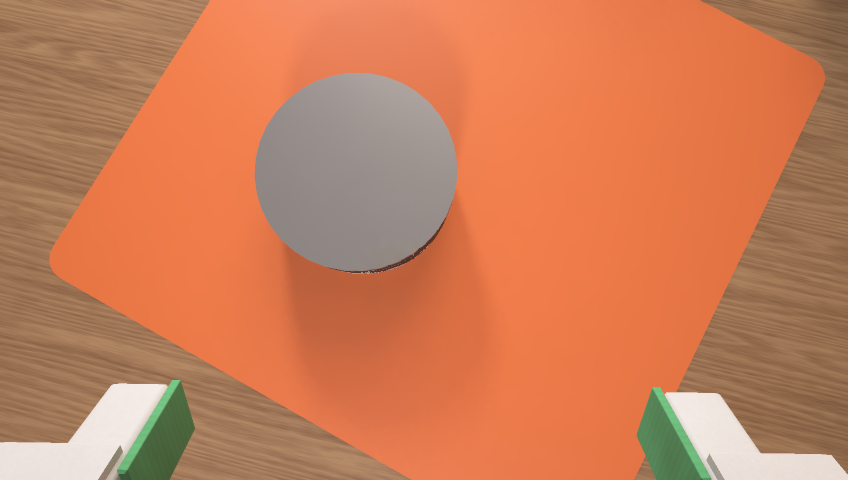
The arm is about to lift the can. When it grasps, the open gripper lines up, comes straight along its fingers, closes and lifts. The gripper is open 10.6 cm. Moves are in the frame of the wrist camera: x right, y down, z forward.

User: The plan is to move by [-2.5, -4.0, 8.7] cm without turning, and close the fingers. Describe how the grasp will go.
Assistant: It slips out as the fingers close.

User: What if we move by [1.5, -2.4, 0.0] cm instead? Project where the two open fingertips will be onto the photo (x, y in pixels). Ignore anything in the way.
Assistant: [253, 301] and [707, 308]

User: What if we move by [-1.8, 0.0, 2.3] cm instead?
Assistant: [163, 376] and [541, 382]

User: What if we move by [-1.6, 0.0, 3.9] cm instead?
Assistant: [198, 362] and [537, 367]

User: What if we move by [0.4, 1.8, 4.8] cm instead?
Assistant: [271, 409] and [591, 414]
